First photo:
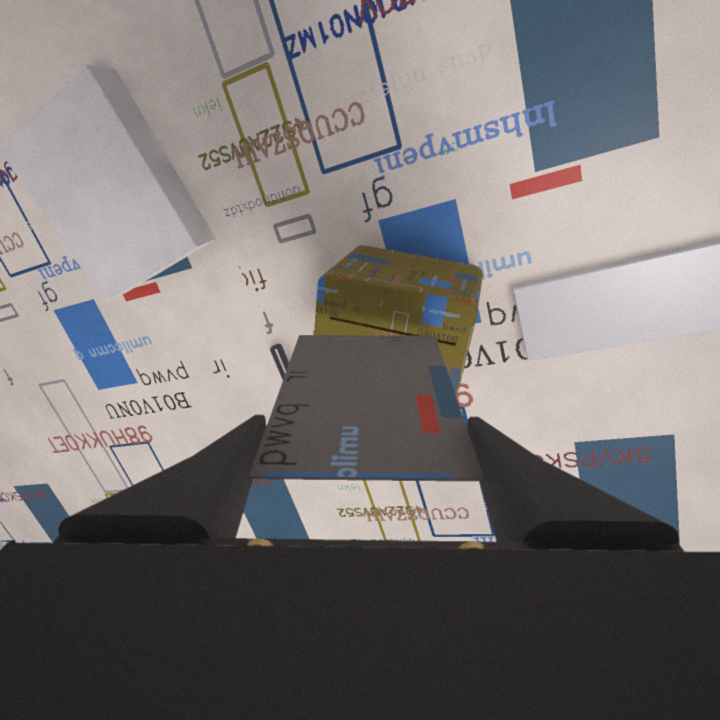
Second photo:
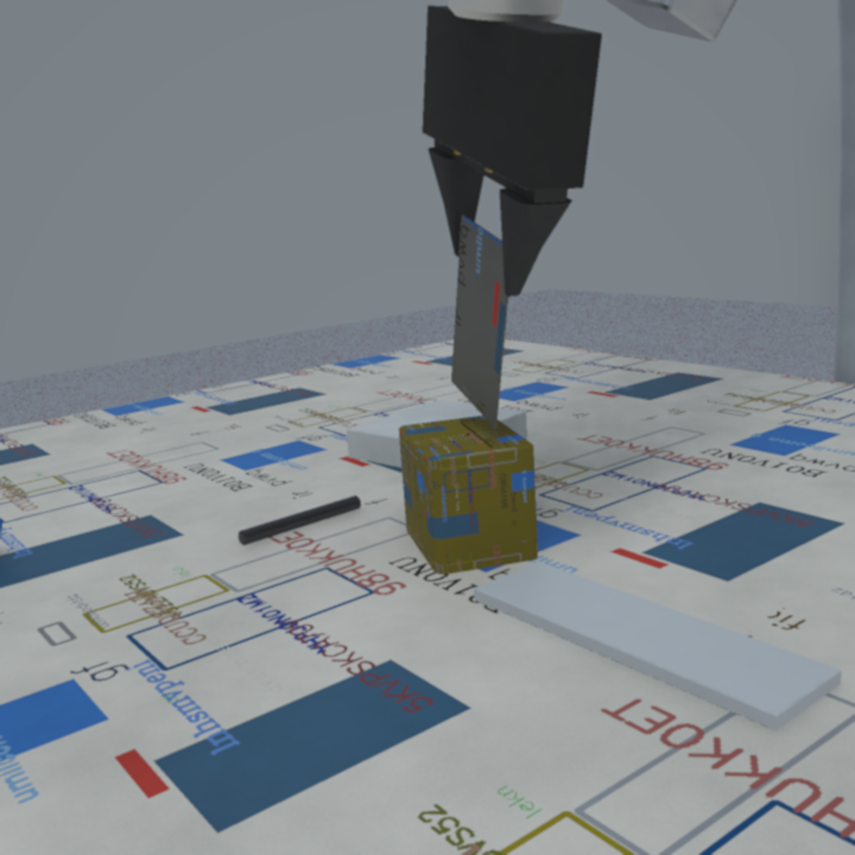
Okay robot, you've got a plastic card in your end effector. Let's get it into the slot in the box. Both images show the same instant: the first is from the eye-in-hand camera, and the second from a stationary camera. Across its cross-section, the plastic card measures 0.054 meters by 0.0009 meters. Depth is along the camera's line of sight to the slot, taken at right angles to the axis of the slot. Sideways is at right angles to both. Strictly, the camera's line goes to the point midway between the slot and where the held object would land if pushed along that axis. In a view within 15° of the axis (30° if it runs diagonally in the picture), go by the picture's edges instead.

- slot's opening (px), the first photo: [391, 330]
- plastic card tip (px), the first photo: [367, 336]
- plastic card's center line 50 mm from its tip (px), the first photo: [366, 400]
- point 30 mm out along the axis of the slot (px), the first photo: [373, 362]
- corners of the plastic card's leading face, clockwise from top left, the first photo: [302, 334], [431, 335], [431, 337], [302, 336]
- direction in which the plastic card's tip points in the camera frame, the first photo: [0.02, -0.43, 0.90]
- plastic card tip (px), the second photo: [472, 404]
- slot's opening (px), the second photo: [475, 433]
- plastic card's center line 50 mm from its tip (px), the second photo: [480, 306]
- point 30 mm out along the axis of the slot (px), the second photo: [472, 372]
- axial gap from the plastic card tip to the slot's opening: 13.0 mm
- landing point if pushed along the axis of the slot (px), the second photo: [474, 429]
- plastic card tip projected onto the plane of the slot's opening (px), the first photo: [374, 324]
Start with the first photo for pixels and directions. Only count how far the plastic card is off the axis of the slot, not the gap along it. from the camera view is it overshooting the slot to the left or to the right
to the left
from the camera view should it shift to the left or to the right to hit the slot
to the right
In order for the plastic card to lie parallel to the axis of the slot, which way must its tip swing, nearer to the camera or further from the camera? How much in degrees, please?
nearer, 8 deg
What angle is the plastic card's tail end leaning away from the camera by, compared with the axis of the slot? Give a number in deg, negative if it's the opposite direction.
-8
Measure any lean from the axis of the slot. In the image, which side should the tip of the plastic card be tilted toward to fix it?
Right
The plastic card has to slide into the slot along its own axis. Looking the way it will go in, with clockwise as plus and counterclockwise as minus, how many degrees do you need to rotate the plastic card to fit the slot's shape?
+7°
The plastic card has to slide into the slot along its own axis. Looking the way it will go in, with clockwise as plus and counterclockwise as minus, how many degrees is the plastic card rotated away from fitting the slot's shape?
-7°
